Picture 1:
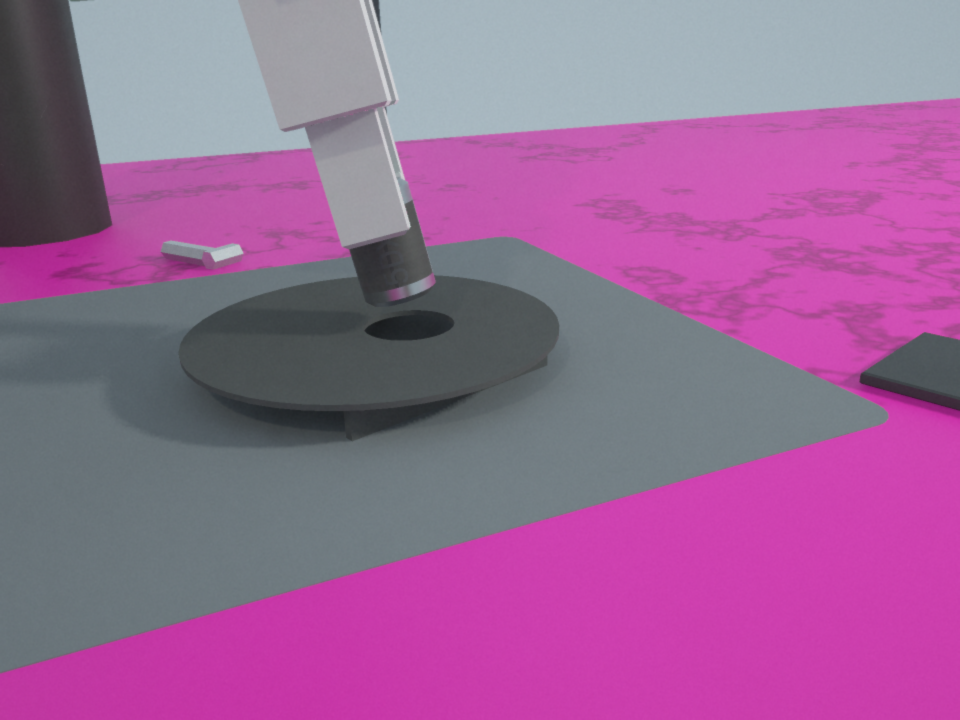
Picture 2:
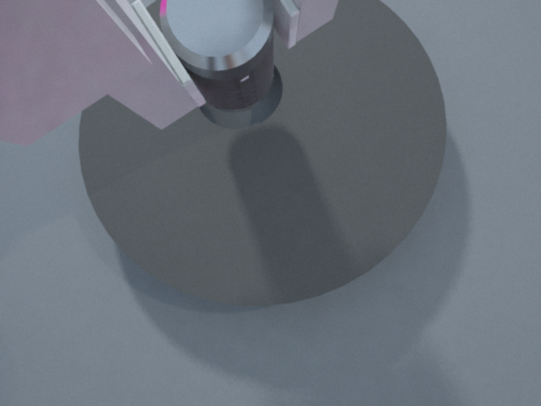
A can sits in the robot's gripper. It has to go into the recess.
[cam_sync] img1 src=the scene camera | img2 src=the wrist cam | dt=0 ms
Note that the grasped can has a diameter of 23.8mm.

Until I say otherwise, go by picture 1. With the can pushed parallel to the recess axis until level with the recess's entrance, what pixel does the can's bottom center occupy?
[404, 324]

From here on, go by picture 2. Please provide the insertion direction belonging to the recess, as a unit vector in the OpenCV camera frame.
[0.06, 0.23, 0.97]

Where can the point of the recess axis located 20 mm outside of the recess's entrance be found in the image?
[228, 49]

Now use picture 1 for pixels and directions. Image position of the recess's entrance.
[408, 324]

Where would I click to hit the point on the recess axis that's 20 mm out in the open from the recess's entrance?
[405, 266]

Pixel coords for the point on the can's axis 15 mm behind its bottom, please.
[389, 252]

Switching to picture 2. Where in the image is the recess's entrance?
[238, 88]

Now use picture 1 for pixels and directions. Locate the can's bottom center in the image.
[402, 296]

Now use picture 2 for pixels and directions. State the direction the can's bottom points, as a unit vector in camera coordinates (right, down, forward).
[0.01, 0.00, 1.00]

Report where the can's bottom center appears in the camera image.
[235, 76]

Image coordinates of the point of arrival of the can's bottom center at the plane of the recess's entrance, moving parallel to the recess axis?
[240, 93]

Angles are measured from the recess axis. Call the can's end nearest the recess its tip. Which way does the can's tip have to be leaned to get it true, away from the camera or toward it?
Toward

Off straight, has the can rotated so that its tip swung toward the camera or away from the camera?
Away from the camera

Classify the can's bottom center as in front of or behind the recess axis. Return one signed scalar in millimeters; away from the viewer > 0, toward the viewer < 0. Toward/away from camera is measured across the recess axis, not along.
-1.7

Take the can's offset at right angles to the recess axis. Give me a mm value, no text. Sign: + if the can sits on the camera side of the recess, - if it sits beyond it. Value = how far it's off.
1.7
